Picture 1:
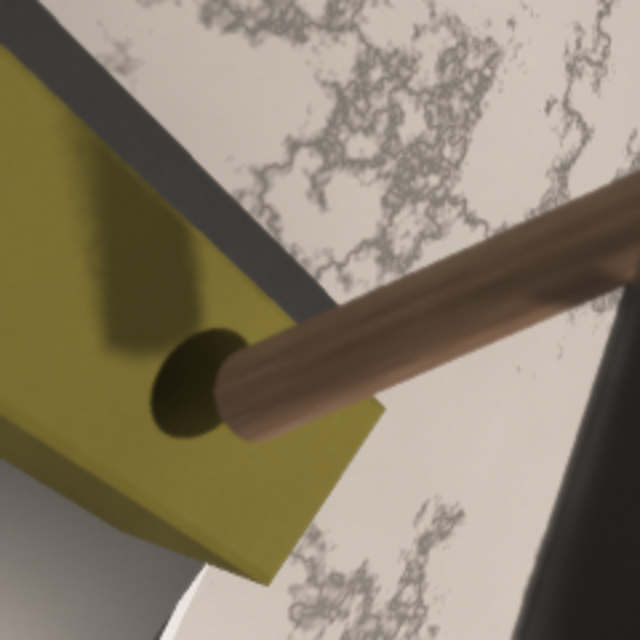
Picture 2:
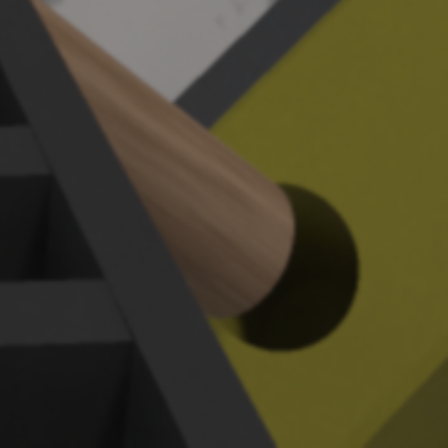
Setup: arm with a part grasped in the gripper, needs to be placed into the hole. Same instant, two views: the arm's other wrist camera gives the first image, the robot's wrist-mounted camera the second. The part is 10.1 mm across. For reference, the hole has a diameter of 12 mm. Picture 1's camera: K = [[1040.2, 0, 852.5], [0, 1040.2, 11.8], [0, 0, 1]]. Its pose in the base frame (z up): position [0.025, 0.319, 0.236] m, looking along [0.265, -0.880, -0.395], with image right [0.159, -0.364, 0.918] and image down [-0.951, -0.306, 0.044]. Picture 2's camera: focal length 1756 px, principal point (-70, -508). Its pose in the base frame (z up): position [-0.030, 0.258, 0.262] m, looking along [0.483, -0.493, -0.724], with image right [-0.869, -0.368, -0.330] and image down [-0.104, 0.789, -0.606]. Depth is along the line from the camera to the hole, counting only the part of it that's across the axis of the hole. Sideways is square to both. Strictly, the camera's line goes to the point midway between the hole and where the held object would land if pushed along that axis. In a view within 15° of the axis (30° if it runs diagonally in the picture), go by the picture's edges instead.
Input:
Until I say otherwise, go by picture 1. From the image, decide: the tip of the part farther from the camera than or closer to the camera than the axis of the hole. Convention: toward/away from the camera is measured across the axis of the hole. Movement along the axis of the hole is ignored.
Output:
closer
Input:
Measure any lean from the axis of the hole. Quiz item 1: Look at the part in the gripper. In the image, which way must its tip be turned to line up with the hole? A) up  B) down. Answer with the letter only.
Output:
A
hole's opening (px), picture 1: (204, 382)
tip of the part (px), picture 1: (255, 394)
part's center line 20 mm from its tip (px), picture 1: (410, 325)
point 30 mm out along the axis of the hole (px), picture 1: (403, 437)
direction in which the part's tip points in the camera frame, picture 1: [-0.90, 0.41, 0.15]
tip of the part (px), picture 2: (235, 245)
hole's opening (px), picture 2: (277, 265)
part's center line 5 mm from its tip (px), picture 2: (188, 211)
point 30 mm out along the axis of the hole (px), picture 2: (187, 125)
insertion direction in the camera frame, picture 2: [0.33, 0.61, 0.72]
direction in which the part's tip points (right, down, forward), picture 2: [0.69, 0.63, 0.35]
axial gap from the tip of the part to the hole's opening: 10.3 mm
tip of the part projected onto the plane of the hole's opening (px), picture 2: (263, 287)
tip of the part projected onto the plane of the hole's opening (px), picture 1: (190, 377)
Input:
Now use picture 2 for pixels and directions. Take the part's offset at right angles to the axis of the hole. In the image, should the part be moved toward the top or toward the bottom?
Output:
Top
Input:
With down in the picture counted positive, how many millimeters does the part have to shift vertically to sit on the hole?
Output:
-1.4 mm
